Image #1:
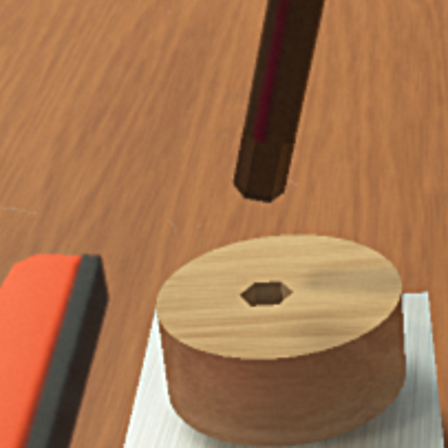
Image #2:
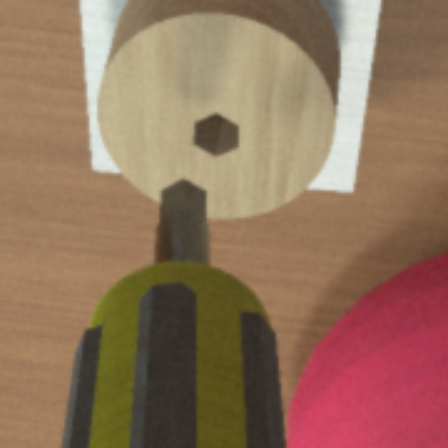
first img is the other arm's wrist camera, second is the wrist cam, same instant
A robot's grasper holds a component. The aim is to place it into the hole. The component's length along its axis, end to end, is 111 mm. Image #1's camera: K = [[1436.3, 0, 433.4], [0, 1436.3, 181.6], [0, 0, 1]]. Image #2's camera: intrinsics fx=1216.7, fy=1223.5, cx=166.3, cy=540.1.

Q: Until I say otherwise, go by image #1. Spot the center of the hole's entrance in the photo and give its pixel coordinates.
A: (266, 293)

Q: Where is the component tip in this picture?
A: (258, 190)

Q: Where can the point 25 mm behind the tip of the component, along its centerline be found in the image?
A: (289, 35)

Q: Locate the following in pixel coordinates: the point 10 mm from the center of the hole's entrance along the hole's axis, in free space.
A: (260, 232)

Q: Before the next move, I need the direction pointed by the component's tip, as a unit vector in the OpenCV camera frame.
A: [-0.23, 0.83, 0.51]

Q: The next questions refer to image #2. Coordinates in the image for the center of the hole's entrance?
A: (216, 135)

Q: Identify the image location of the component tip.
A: (183, 201)

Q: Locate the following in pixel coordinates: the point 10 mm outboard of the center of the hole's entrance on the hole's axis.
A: (208, 179)

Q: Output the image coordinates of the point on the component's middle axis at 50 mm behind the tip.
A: (178, 403)

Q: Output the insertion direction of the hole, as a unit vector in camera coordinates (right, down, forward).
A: [0.14, -0.82, 0.56]

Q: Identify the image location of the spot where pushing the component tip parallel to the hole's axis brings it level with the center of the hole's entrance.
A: (196, 133)

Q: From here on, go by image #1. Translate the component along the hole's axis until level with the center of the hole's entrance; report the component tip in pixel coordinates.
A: (267, 283)

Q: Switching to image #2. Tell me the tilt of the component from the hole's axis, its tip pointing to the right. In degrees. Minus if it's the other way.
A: -4

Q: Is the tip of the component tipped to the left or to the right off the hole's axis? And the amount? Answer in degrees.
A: Left, 4°

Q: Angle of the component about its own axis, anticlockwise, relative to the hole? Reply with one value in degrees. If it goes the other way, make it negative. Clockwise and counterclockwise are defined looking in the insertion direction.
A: 0

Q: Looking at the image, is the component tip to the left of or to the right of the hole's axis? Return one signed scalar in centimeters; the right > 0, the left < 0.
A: -0.3

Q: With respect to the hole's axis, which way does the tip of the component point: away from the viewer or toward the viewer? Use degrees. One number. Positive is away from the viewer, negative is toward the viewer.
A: 16

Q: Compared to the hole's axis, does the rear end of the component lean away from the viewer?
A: No

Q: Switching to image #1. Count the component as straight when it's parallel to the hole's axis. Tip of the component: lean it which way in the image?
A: Right

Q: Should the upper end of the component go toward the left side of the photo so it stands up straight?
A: Yes

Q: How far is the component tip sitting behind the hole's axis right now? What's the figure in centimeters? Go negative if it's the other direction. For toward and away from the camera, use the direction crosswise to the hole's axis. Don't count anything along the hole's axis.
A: 0.3
